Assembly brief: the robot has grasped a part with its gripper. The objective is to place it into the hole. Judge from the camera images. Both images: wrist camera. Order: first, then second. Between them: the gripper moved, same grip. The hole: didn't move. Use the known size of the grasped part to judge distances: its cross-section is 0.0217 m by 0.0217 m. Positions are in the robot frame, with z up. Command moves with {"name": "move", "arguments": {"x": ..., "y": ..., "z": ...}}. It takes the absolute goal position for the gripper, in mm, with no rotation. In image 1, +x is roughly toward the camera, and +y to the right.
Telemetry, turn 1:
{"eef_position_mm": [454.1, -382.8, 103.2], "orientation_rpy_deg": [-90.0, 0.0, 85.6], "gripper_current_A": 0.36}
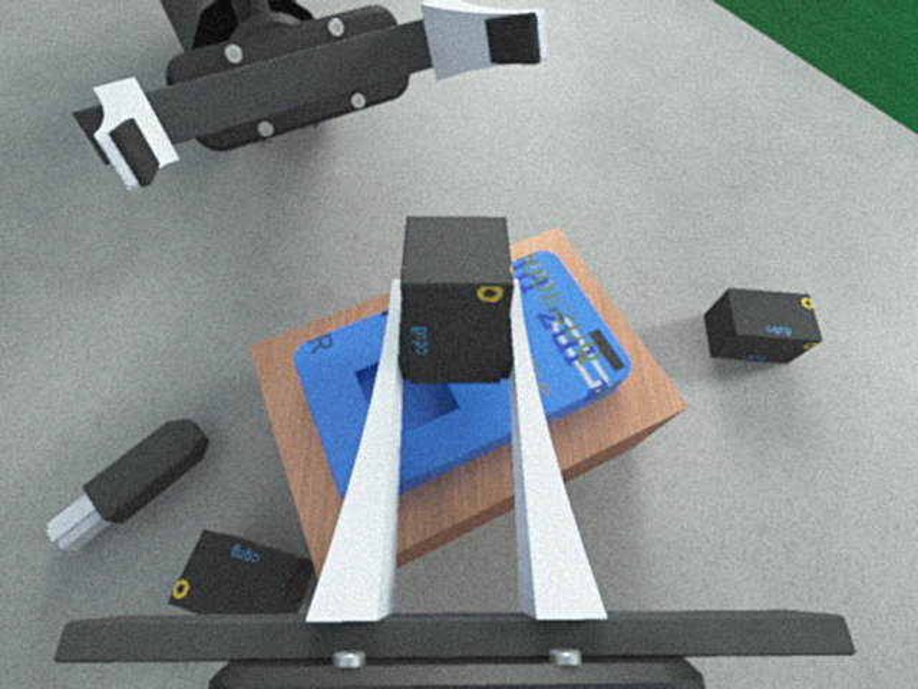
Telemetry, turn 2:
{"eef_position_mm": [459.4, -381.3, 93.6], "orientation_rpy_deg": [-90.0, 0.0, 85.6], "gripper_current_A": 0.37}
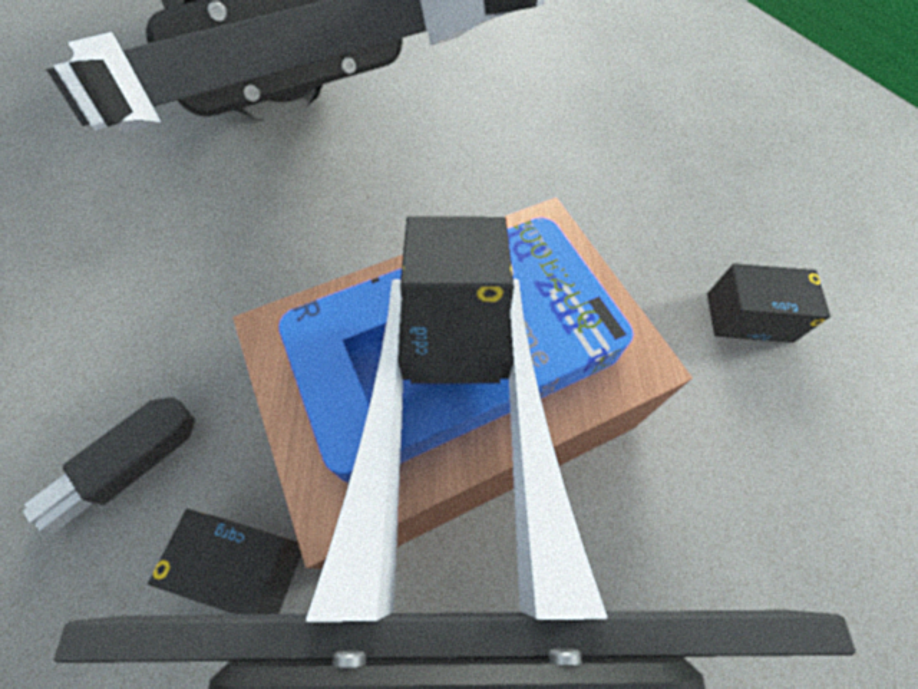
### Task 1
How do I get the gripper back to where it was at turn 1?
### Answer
{"name": "move", "arguments": {"x": 454.1, "y": -382.8, "z": 103.2}}
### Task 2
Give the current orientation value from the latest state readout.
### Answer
[-90.0, 0.0, 85.6]
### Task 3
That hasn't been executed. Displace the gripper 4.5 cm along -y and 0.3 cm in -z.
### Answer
{"name": "move", "arguments": {"x": 459.4, "y": -426.3, "z": 90.6}}
